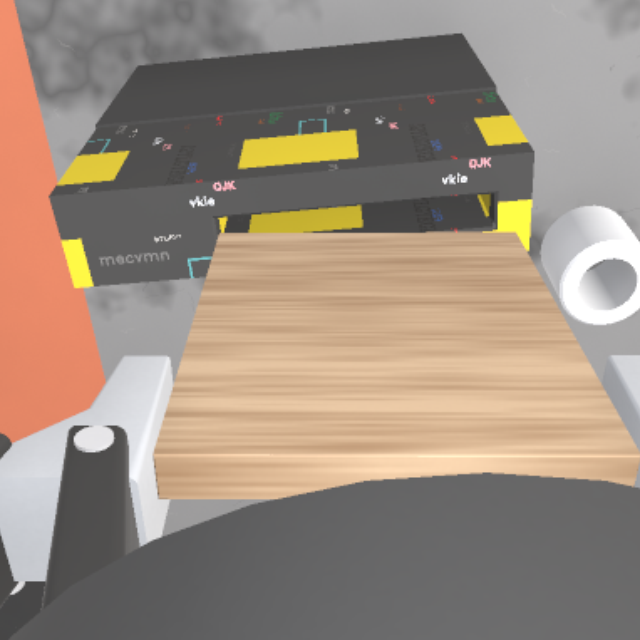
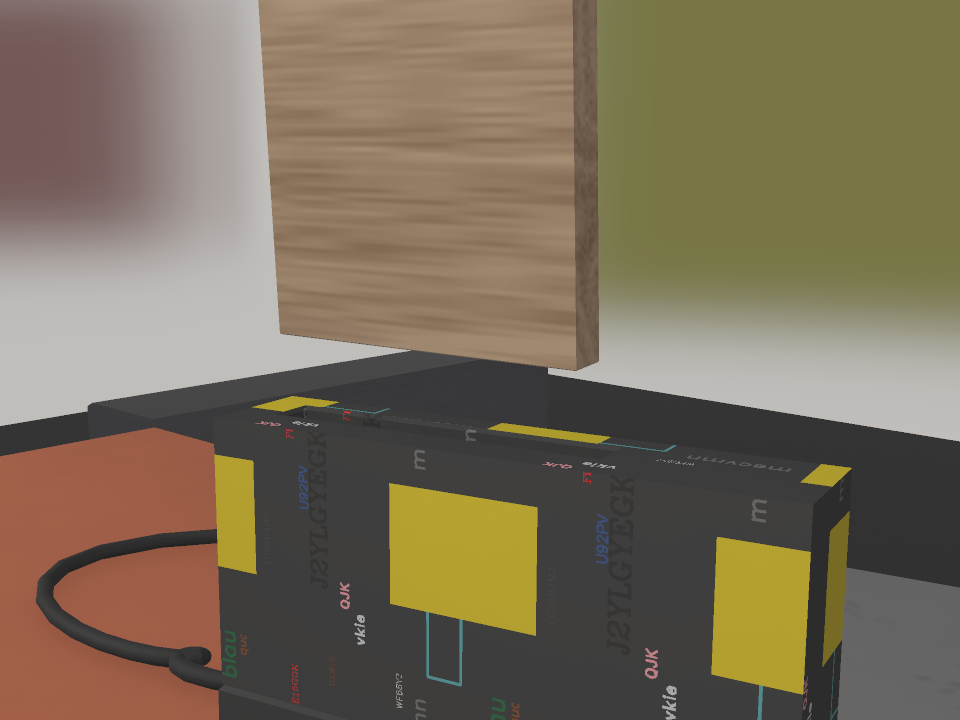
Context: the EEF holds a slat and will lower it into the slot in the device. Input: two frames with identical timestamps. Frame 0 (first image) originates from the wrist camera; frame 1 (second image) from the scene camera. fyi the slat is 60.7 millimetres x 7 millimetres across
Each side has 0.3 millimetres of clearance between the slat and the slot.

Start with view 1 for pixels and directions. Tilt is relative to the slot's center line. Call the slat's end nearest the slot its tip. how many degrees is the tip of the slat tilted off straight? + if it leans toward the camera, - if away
-3.6°
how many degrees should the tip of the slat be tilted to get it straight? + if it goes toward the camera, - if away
+3.6°
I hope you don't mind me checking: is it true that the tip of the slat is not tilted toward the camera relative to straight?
Yes
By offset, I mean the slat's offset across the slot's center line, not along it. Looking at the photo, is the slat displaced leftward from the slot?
No
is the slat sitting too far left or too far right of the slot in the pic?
too far right
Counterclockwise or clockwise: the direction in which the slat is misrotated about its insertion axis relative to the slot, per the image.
clockwise
